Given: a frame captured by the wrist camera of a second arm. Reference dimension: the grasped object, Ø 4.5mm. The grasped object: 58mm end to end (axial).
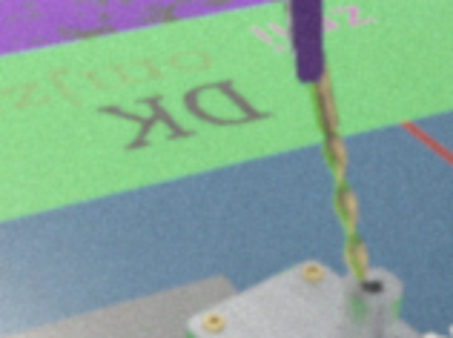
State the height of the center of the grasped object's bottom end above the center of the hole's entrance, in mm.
2.2 mm
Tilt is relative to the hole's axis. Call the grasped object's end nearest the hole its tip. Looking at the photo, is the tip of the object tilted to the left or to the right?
To the right.
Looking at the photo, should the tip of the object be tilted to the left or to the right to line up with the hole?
To the left.
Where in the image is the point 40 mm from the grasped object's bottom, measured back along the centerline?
[320, 90]
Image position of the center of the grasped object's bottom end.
[359, 276]
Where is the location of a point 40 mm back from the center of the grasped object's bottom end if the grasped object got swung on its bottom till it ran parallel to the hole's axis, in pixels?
[385, 103]
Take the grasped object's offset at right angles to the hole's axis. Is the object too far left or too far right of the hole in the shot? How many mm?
Left, 2.7 mm
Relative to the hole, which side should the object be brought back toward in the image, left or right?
Right
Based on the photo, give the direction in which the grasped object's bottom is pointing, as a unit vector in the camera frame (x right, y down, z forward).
[0.27, 0.91, 0.31]
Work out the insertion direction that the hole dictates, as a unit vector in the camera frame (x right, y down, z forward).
[0.03, 0.82, 0.57]
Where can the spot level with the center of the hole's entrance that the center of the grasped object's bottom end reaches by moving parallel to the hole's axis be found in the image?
[358, 285]
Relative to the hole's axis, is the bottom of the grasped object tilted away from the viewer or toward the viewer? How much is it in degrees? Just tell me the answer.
Toward, 11°
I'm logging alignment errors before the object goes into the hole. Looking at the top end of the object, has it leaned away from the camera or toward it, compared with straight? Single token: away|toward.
away
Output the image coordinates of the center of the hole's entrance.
[372, 285]
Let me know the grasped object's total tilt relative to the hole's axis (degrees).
21°
